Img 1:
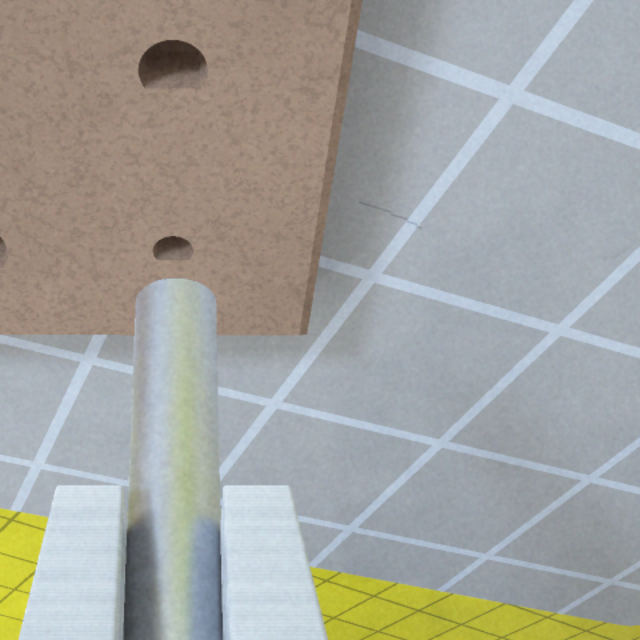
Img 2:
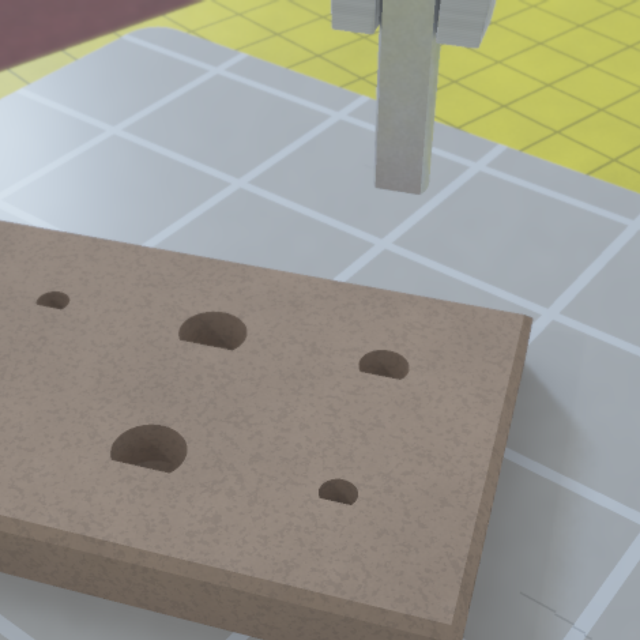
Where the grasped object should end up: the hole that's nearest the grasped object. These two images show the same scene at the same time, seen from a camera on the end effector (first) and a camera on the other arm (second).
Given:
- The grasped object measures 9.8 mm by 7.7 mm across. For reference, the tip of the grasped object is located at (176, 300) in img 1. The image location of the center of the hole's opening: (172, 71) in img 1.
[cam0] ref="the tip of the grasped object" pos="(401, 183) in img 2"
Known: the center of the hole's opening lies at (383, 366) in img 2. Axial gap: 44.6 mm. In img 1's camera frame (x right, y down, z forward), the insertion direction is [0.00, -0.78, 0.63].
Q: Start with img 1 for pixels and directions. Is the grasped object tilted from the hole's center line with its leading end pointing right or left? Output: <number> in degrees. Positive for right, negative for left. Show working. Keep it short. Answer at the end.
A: Leading end at (176, 300)
30 mm back along its center line: (173, 530)
If it were straight, that would be at (175, 516)
The difference has a component of 1.4 px left
At about 9.7 px/mm, that's 1.4 / 9.7 = 0.1 mm
Its rear end leans asin(0.1 / 30) = 0° that way
So: 0
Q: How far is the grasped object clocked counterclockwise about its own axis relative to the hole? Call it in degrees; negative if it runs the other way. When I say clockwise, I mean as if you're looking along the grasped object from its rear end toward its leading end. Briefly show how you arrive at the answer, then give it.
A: Across its leading end, its midline runs from (139, 300) to (212, 300)
Matched to the hole, that would run from (139, 300) to (212, 300)
So it's rolled about 0°
So: 0
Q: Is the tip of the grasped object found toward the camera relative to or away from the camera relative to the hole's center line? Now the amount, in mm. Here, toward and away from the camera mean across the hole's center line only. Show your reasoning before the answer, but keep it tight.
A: Img 1: leading end at (176, 300), hole at (172, 71)
Img 2: leading end at (401, 183), hole at (383, 366)
Let g be the gap along the axis, d the offset away from img 1's camera, and s the offset to the right in img 1
s ≈ 0.6 mm
In img 1 it looks 26.6 mm out along the axis: 0.55 g + 0.83 d = 26.6
In img 2 it looks 32.3 mm out along the axis: 0.76 g - 0.64 d - 0.11 s = 32.3
Solving: g = 44.7 mm, d = 2.5 mm
So: away, 2.5 mm
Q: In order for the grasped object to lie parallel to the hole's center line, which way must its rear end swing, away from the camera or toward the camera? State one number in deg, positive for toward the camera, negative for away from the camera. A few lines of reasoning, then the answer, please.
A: If it were straight, the grasped object would be seen about 47° from end-on
It's seen about 53° from end-on
Its rear end leans 53 - 47 = 6° away from the camera, so its leading end points toward the camera
So: 6
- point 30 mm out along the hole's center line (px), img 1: (171, 205)
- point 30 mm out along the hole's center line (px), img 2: (394, 244)
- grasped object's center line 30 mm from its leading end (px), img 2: (410, 30)
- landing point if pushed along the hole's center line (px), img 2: (384, 373)
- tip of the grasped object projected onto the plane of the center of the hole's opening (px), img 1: (176, 84)
